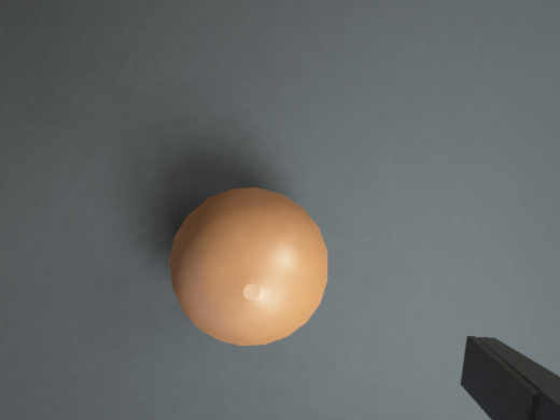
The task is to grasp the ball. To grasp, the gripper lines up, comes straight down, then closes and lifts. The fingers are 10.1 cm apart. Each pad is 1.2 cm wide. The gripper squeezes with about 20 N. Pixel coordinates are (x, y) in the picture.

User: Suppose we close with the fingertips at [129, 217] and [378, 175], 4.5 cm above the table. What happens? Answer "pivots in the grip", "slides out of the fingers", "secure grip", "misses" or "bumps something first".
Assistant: slides out of the fingers
